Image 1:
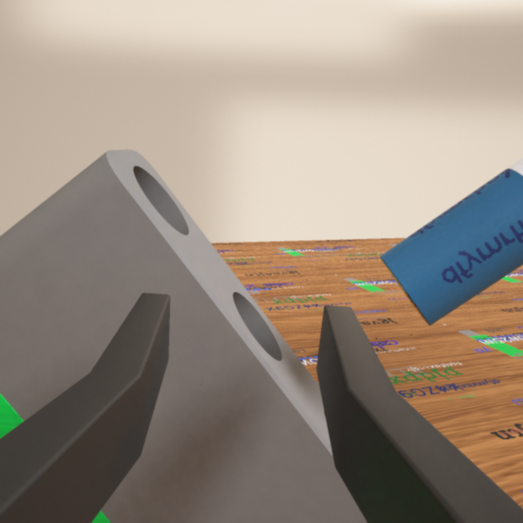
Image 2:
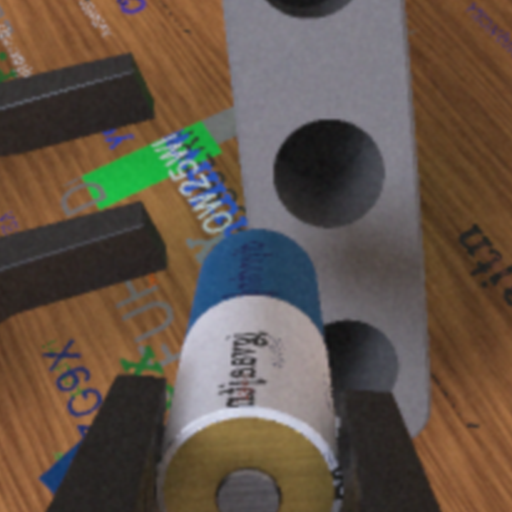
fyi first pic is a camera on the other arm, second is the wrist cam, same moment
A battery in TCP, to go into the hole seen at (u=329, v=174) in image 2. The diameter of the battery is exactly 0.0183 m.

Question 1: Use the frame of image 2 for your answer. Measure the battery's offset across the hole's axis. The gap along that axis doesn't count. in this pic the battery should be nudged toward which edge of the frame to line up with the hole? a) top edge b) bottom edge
a

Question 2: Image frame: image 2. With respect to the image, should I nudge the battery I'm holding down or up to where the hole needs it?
up

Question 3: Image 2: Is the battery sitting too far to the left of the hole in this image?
Yes
